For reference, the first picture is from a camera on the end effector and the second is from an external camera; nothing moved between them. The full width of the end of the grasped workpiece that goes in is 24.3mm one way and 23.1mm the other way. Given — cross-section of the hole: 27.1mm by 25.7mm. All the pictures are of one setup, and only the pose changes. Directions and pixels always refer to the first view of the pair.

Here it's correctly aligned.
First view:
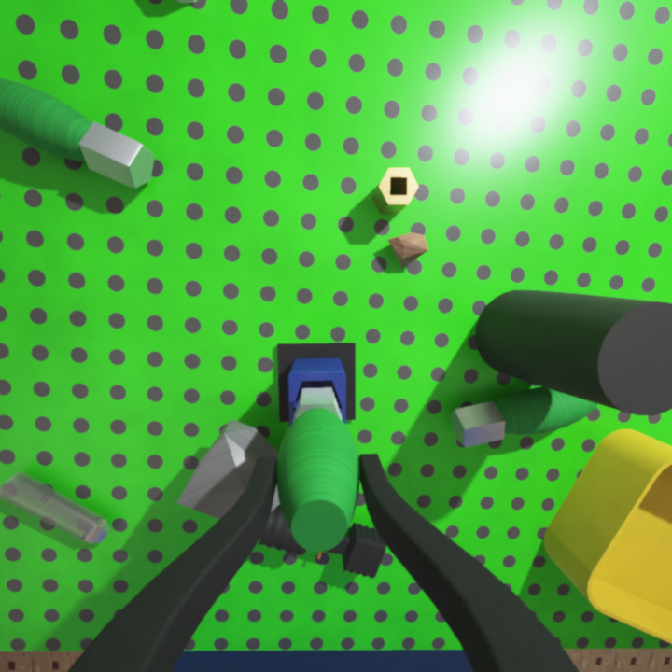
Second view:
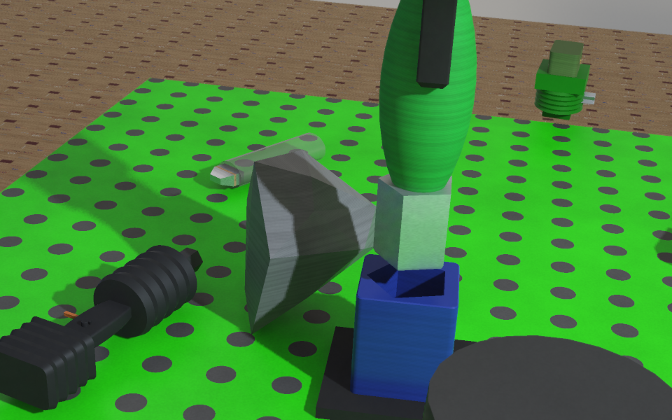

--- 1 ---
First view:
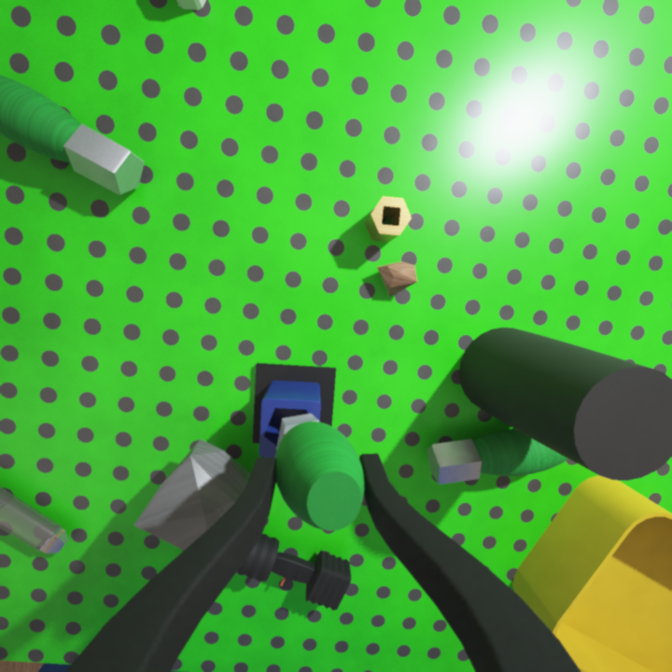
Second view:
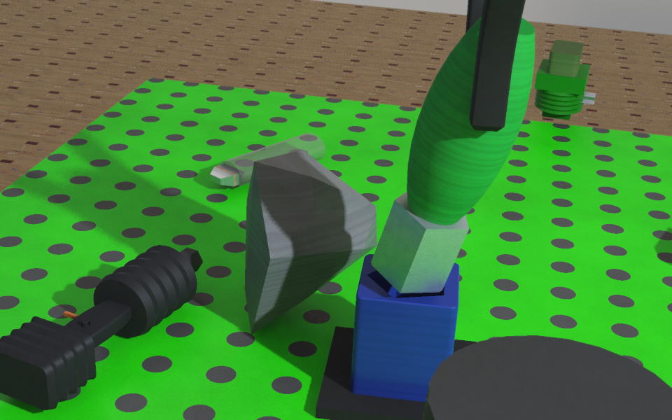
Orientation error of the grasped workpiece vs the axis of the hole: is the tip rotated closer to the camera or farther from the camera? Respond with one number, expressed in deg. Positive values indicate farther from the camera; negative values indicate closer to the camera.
15

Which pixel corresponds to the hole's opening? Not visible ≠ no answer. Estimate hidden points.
(289, 429)

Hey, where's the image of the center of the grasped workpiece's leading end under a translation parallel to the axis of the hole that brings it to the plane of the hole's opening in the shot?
(299, 431)

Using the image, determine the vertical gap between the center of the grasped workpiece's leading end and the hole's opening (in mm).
5.3

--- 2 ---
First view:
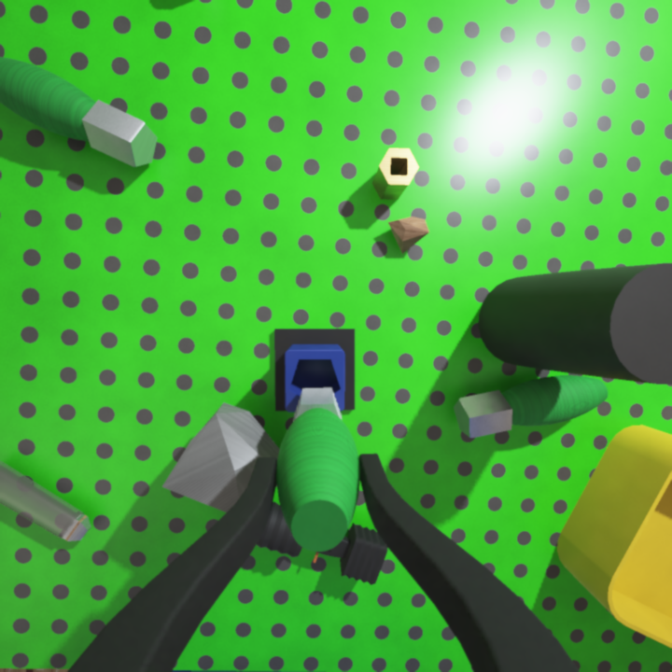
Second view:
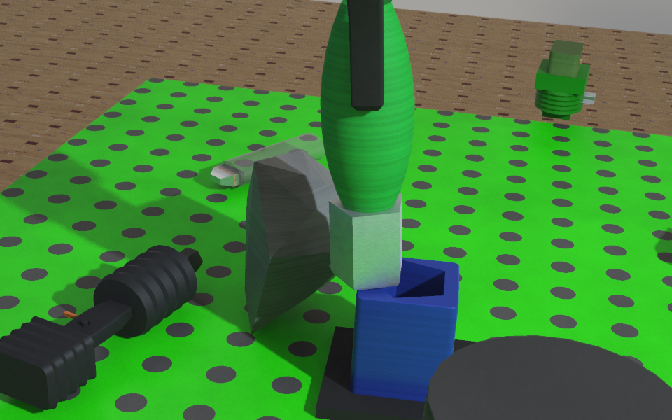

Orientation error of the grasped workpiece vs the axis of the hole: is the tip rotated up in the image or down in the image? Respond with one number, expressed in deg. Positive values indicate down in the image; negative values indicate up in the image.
-4

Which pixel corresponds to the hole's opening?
(314, 381)

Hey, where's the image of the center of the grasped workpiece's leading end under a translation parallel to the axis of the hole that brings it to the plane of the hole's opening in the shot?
(317, 406)

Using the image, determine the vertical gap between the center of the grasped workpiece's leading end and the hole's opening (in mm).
1.0
